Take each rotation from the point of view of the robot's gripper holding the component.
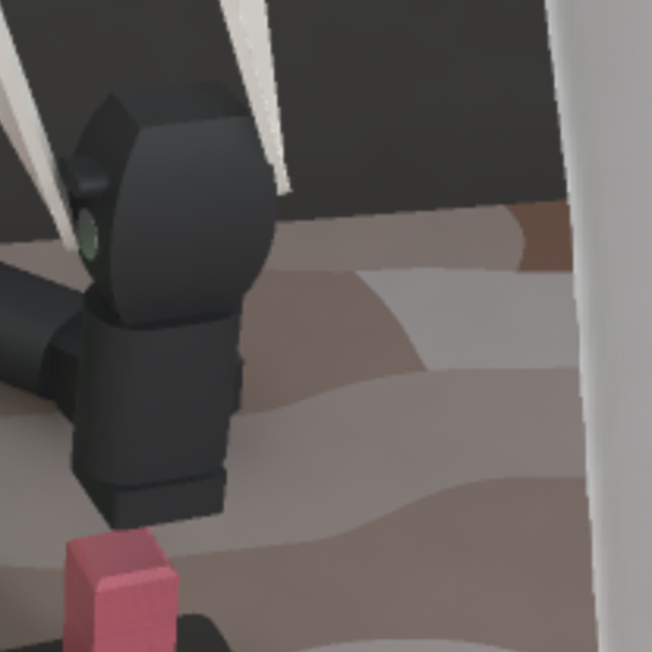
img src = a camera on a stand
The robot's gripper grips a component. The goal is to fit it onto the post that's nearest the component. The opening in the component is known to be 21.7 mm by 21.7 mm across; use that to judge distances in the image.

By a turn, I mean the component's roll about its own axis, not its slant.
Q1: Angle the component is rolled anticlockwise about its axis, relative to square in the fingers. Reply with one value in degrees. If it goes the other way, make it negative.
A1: 19
